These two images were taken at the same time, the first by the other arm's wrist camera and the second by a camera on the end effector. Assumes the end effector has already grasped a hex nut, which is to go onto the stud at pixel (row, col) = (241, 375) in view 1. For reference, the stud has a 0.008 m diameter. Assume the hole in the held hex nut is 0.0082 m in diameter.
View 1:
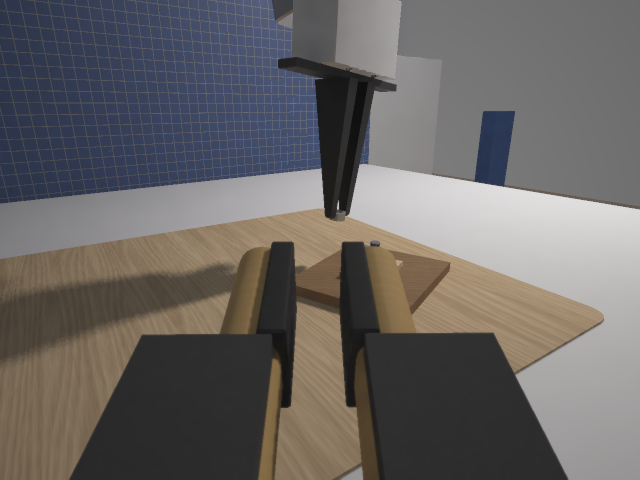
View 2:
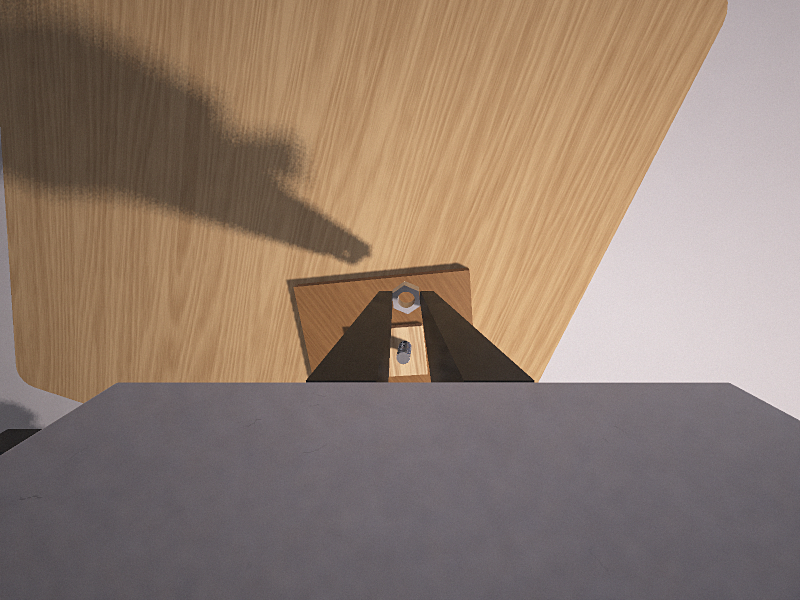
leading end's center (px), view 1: (337, 219)
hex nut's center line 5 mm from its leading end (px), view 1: (337, 213)
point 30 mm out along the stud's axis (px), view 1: (376, 205)
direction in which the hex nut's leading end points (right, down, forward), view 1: [-0.08, 0.94, 0.34]
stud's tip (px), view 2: (403, 358)
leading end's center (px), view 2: (406, 295)
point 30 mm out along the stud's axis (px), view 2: (397, 387)
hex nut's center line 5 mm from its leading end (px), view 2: (406, 298)
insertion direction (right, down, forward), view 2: [0.09, -0.29, 0.95]
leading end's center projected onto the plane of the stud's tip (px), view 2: (408, 289)
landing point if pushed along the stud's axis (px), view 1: (336, 231)

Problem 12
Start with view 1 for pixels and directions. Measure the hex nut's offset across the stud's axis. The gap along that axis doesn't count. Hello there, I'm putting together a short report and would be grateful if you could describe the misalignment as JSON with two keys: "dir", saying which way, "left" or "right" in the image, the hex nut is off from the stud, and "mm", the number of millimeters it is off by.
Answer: {"dir": "left", "mm": 31.7}

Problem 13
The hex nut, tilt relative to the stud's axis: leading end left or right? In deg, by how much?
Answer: left, 5°

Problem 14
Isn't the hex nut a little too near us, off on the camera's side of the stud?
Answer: No

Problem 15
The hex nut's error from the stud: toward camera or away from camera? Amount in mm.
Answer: Away from camera, 24.9 mm.
